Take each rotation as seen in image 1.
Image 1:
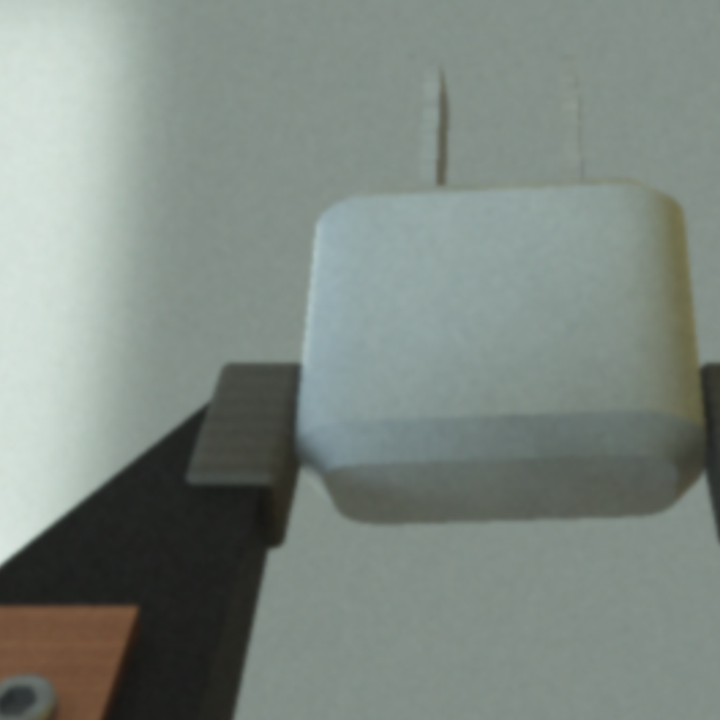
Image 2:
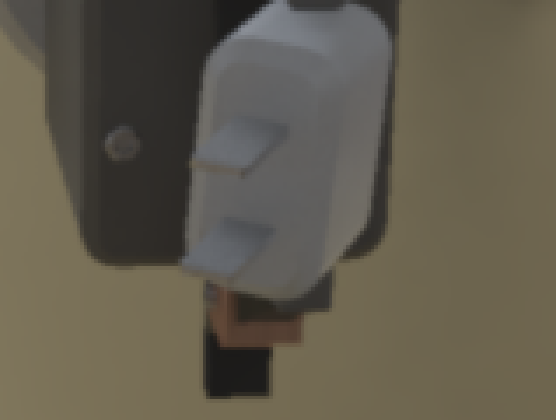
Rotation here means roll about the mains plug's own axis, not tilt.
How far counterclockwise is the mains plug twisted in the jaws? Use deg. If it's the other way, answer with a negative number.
5
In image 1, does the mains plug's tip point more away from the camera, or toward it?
Away
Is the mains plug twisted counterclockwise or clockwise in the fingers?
Counterclockwise
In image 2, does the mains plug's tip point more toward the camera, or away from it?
Toward
